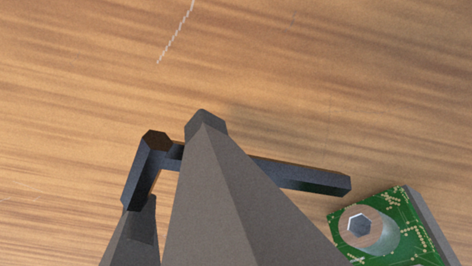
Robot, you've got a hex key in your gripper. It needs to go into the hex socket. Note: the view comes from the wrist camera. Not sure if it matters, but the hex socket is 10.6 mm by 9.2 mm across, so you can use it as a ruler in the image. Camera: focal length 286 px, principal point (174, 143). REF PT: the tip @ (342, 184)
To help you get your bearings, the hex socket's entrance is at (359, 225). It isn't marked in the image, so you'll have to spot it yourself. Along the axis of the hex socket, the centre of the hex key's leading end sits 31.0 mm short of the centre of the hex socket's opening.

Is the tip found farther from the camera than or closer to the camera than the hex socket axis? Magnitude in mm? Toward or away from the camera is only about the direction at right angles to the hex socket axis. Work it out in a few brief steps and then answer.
Tip at (342, 184), hex socket at (359, 225)
Gap along the axis ≈ 31.0 mm
Pushed straight in, it lands at (389, 211)
Its miss has a component of 18.8 px closer to the camera
Scale that way ≈ 2.43 px/mm
Offset = 18.8 / 2.43 = 7.7 mm
So: 7.7 mm closer
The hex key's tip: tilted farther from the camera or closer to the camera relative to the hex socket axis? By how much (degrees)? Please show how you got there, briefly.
If it were straight, the hex key would be seen about 39° from end-on
It's seen about 42° from end-on
Its rear end leans 42 - 39 = 3° farther from the camera, so its tip points closer to the camera
So: 3 deg closer
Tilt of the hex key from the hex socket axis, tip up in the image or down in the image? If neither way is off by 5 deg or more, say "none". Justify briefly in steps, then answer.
Tip at (342, 184)
50 mm back along its center line: (223, 164)
If it were straight, that would be at (241, 128)
The difference has a component of 39.6 px down in the image
At about 3.13 px/mm, that's 39.6 / 3.13 = 12.7 mm
Its rear end leans asin(12.7 / 50) = 15° that way, so its tip points up in the image
So: up
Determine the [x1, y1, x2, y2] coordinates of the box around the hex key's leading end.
[333, 174, 351, 195]
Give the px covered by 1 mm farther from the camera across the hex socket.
2.3
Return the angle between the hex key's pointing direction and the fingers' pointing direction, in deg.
84
